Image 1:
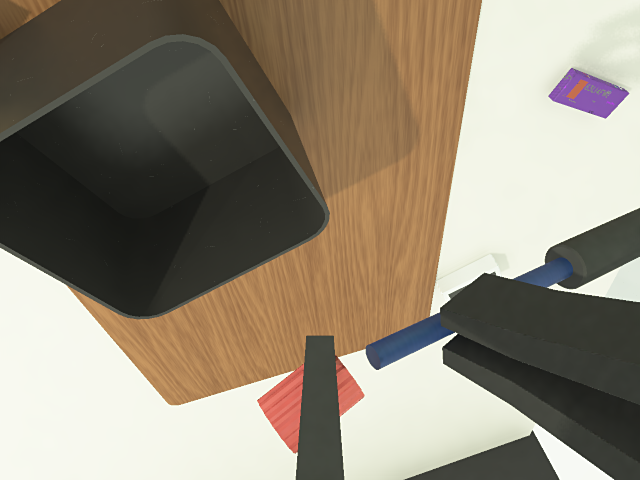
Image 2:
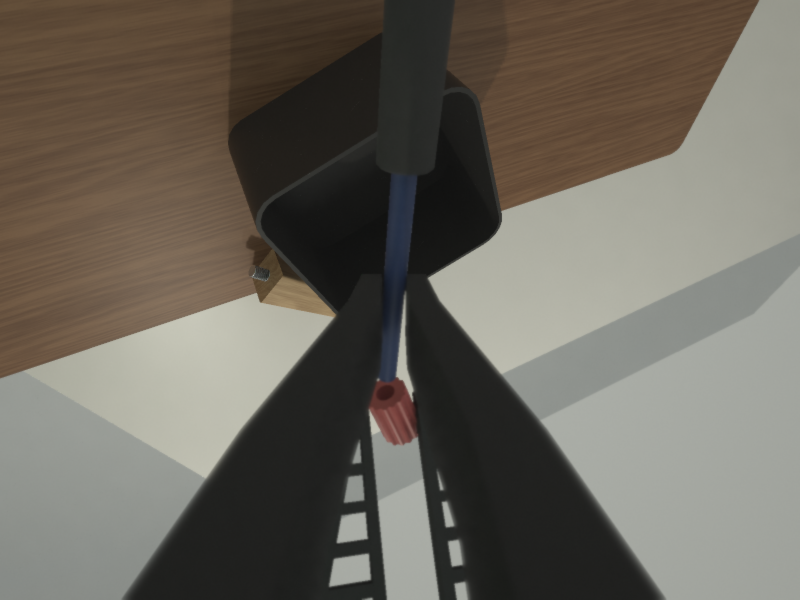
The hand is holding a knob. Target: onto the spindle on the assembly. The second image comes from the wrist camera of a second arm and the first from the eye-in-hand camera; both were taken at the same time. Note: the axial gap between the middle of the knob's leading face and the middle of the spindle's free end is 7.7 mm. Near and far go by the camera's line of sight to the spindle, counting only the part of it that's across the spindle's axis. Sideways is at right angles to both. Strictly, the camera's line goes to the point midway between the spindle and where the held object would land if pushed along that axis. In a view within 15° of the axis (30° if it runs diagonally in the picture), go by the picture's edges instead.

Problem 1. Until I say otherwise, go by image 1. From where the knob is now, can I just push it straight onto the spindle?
No. Swing the knob's back end 13° up in the image and 17° closer to the camera, pivoting on its leading end. Then slide it straight on.
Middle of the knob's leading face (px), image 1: (345, 370)
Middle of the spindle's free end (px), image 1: (372, 357)
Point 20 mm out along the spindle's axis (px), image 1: (297, 392)
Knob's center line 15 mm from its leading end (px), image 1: (292, 413)
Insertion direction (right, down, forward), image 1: [0.86, -0.29, 0.42]
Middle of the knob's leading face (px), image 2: (385, 392)
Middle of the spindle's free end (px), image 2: (386, 375)
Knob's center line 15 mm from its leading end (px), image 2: (398, 420)
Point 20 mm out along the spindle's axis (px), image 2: (382, 417)
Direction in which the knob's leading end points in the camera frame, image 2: [-0.29, -0.77, -0.57]
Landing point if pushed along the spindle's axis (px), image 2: (386, 375)
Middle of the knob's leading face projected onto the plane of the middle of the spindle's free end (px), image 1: (372, 357)
